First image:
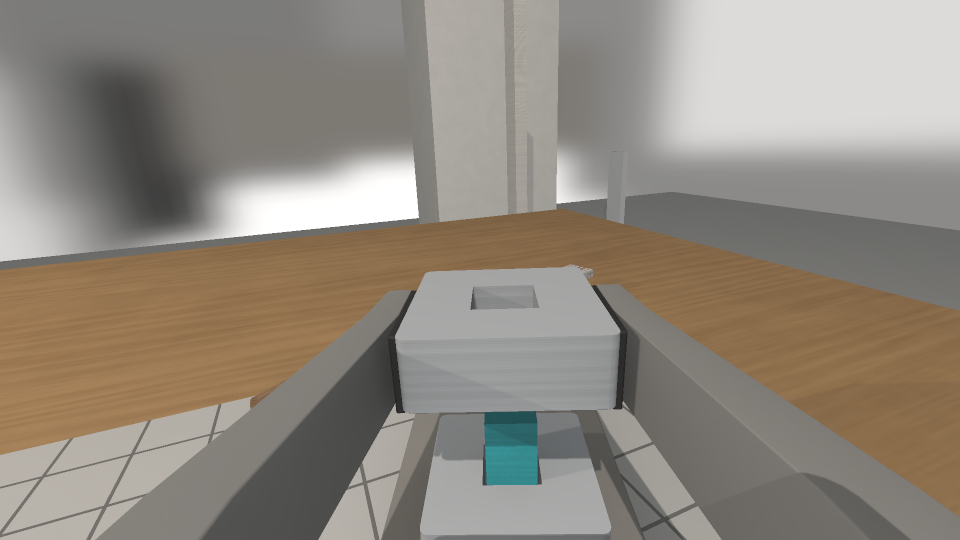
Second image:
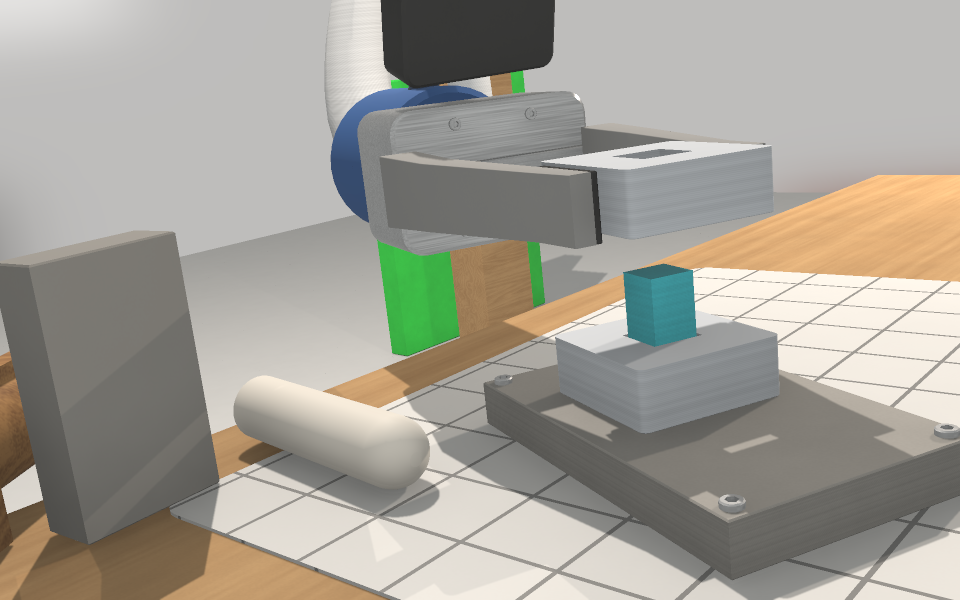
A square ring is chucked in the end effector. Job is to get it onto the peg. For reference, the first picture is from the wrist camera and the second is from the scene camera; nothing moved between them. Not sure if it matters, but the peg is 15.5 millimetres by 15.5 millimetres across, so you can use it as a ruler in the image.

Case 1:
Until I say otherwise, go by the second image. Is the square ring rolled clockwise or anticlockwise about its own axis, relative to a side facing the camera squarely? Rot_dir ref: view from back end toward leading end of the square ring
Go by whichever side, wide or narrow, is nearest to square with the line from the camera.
anticlockwise
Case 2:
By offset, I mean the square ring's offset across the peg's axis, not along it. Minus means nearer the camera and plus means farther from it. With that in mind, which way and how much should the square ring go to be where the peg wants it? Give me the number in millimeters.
-1 mm
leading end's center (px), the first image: [505, 358]
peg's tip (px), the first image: [509, 407]
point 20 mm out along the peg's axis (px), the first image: [508, 349]
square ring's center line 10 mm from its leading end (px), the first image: [504, 327]
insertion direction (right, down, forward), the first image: [0.04, 0.95, 0.30]
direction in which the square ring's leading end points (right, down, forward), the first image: [0.04, 0.95, 0.30]
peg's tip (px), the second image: [657, 271]
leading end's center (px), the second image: [656, 217]
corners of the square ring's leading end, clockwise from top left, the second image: [543, 222], [675, 198], [778, 211], [632, 240]
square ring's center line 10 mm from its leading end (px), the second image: [653, 185]
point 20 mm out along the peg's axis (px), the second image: [653, 208]
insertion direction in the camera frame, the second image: [0.11, 0.97, 0.23]
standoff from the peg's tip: 17 mm
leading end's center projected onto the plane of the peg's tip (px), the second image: [659, 270]
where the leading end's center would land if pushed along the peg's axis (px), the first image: [506, 408]
